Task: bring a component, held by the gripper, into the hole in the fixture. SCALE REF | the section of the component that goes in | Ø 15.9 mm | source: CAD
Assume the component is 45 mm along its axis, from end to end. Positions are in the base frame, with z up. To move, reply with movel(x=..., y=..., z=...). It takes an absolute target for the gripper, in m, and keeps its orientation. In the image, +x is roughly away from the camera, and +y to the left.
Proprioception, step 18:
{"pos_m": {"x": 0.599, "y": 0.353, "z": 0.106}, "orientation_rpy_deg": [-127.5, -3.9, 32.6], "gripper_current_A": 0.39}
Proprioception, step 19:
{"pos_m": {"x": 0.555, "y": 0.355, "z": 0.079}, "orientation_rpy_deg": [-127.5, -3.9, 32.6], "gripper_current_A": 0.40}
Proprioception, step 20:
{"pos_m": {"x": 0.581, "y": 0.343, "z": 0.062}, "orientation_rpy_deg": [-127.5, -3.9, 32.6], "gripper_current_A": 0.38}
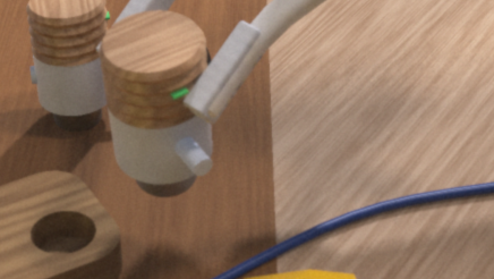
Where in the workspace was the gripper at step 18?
{"x": 0.599, "y": 0.353, "z": 0.106}
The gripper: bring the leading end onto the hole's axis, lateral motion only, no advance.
movel(x=0.588, y=0.371, z=0.062)
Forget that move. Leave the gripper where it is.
movel(x=0.581, y=0.343, z=0.062)
